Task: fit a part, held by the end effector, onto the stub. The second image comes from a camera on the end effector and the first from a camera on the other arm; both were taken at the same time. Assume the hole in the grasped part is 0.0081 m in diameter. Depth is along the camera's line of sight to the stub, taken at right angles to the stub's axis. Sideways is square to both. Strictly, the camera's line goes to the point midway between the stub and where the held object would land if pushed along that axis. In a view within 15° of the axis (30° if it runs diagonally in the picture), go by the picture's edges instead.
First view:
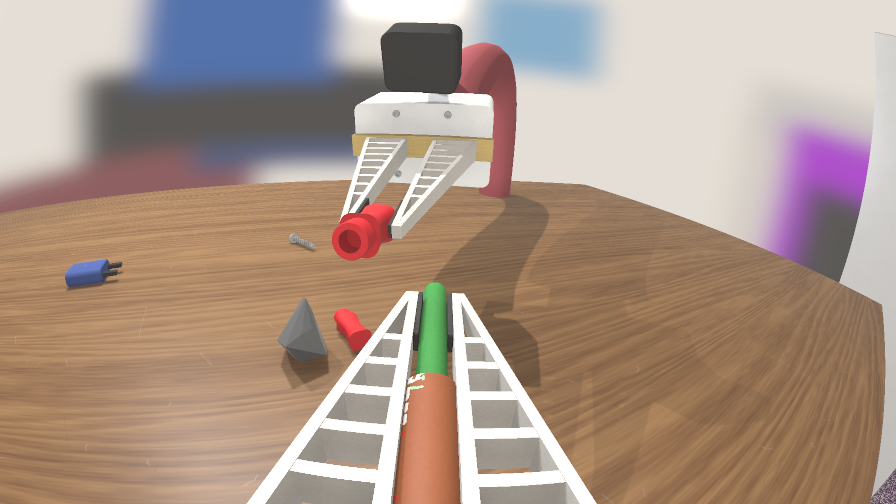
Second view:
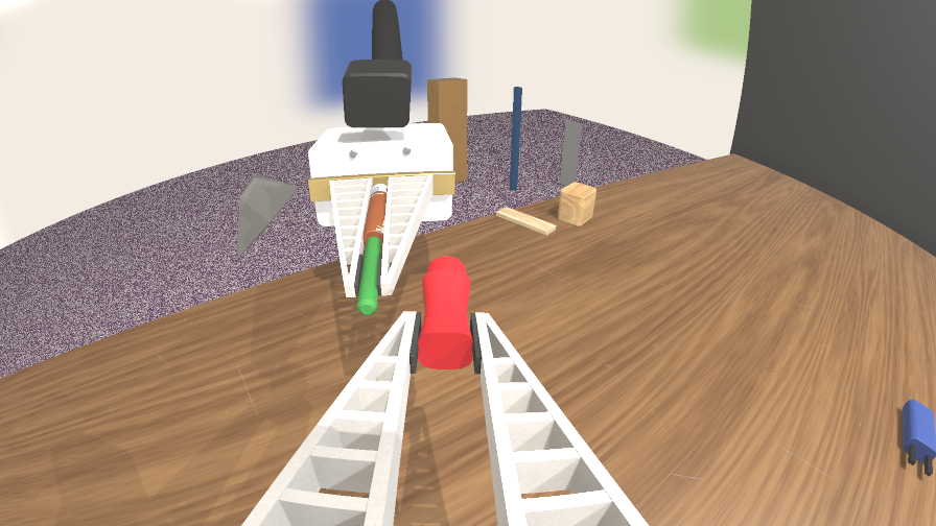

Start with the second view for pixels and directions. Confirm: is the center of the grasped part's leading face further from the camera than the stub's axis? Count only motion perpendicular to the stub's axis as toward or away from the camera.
No
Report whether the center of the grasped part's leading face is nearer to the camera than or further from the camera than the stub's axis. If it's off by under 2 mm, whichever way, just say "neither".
Nearer
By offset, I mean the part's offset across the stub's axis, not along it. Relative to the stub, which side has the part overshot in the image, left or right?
Right
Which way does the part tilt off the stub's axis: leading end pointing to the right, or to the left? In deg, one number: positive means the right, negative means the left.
+6
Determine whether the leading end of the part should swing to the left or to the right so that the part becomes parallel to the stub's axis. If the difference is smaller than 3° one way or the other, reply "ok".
Left
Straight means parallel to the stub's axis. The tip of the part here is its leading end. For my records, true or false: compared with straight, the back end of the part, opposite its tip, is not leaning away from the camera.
False
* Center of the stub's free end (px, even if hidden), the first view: (435, 290)
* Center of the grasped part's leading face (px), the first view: (349, 241)
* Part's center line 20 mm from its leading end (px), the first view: (367, 230)
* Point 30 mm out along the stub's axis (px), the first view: (436, 258)
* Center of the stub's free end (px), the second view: (366, 309)
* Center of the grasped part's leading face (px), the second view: (446, 271)
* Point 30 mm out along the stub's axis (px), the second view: (362, 370)
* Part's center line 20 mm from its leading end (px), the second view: (445, 312)
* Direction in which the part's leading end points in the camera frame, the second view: [-0.03, -0.61, 0.79]
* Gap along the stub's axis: 1.1 mm
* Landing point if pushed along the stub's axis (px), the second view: (446, 269)
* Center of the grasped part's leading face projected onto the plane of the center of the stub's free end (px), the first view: (348, 242)
